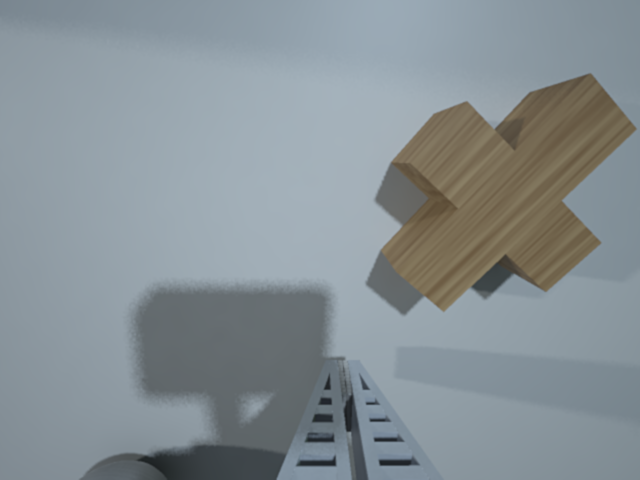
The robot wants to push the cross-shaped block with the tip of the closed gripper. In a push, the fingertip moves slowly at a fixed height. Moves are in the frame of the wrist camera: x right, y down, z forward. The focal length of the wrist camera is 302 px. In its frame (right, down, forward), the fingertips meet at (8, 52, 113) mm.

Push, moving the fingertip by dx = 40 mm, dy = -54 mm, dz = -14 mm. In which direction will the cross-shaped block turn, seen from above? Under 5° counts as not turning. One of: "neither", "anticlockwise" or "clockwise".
neither
